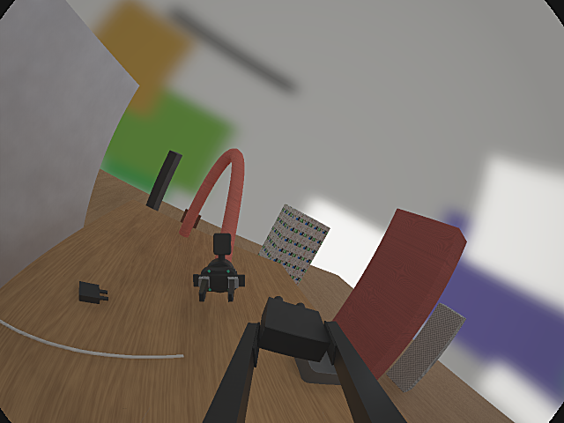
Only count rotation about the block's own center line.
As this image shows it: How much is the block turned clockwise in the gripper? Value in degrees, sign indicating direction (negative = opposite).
19.4
